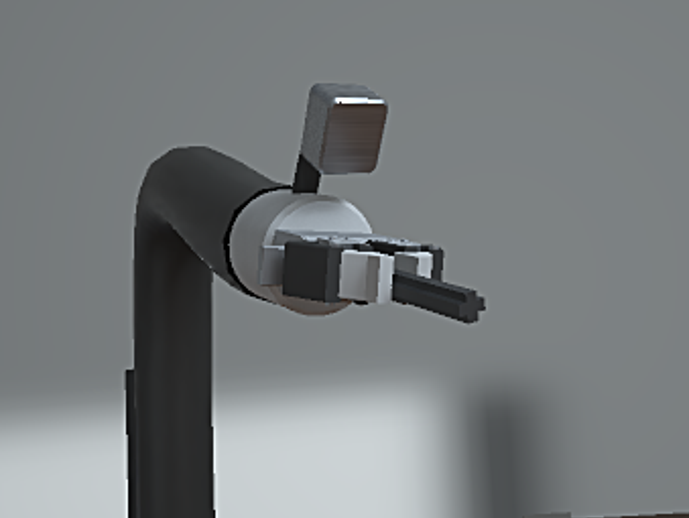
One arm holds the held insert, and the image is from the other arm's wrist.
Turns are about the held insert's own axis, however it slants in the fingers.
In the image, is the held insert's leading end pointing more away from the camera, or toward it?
Toward
